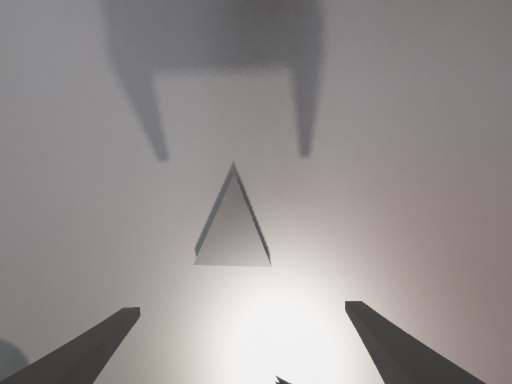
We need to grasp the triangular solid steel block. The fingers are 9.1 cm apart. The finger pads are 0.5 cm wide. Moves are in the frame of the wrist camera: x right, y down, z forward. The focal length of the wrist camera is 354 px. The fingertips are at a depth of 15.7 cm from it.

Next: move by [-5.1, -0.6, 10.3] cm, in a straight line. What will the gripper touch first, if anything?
The triangular solid steel block
